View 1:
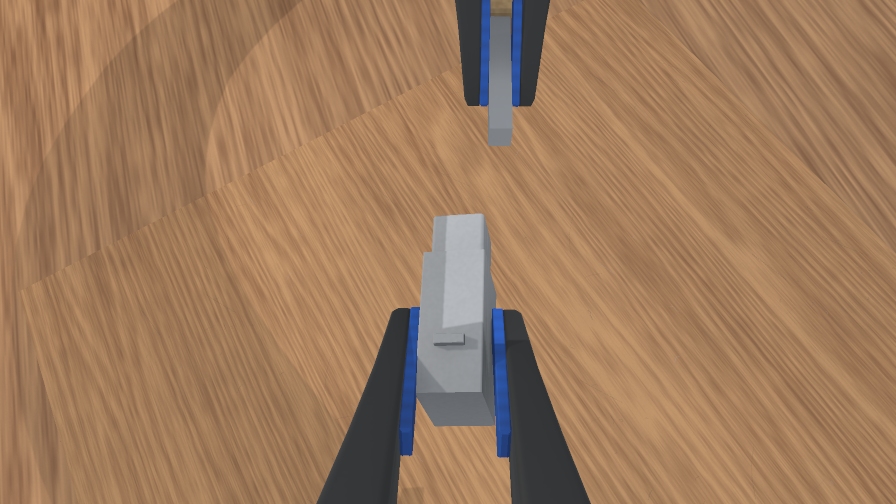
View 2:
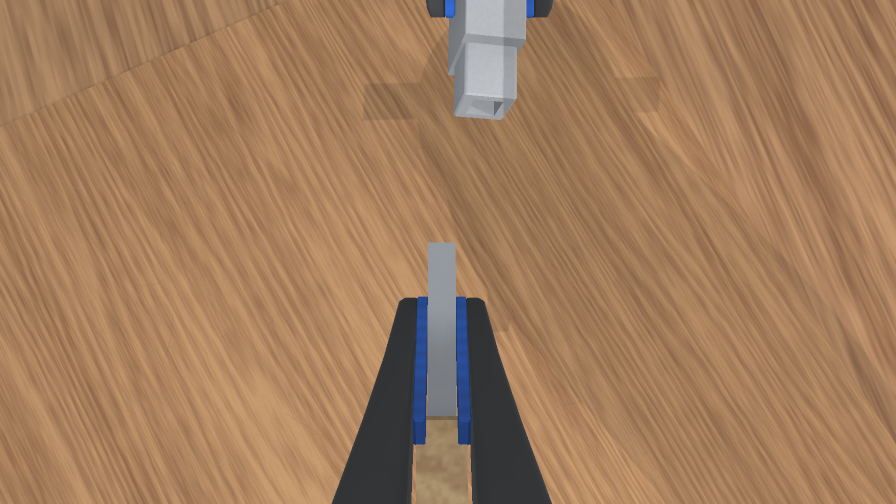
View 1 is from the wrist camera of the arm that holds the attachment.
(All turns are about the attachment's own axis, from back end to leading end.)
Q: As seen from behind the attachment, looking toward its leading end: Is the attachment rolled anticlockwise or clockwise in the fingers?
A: anticlockwise
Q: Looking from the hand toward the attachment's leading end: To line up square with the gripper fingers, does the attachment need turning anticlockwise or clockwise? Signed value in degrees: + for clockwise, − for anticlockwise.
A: 10
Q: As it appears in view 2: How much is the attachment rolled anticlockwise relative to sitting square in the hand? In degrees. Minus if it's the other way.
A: -10
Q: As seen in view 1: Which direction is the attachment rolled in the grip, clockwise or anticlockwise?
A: anticlockwise
